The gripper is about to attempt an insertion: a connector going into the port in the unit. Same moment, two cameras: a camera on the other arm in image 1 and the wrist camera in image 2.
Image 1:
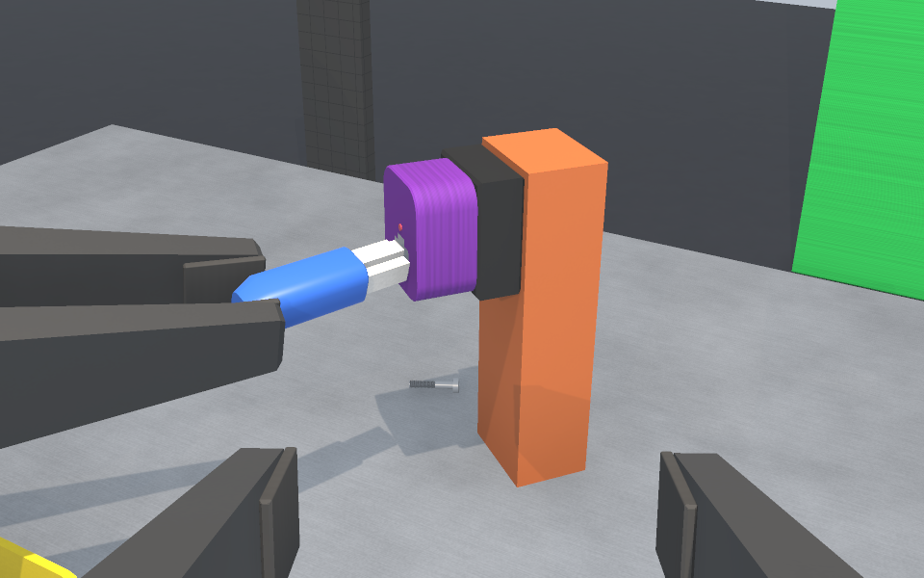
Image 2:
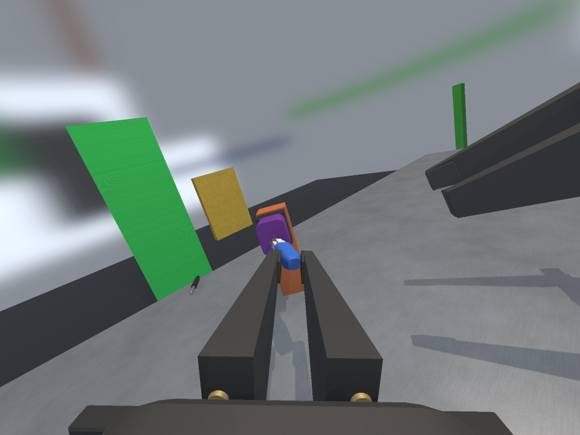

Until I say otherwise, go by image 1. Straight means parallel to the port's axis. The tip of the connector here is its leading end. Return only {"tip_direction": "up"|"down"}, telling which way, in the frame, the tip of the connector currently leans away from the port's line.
{"tip_direction": "up"}

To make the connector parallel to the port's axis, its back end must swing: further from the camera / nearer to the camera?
Further

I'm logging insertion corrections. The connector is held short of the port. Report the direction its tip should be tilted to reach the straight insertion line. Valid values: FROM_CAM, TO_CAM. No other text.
TO_CAM

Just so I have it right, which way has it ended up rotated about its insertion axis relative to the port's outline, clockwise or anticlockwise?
Clockwise

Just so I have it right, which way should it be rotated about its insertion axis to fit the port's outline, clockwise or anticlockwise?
Anticlockwise

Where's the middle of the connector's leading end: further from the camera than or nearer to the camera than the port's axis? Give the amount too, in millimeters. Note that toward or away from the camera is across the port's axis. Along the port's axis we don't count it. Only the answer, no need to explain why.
Nearer, 1.5 mm

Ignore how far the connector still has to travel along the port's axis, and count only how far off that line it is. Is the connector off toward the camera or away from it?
toward
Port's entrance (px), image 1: (401, 254)
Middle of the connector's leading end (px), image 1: (397, 259)
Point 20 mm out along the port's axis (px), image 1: (334, 265)
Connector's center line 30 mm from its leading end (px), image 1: (307, 289)
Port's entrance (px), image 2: (276, 243)
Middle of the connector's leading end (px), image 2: (278, 244)
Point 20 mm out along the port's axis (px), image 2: (275, 252)
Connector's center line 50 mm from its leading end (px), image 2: (294, 263)
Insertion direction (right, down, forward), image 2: [-0.01, -0.28, 0.96]
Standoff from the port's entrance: 2.0 mm
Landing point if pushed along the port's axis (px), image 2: (278, 243)
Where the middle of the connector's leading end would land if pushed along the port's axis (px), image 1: (403, 258)

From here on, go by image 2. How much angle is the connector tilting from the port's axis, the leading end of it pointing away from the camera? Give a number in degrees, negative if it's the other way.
7

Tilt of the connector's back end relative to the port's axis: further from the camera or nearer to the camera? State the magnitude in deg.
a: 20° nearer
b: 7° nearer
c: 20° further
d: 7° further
b
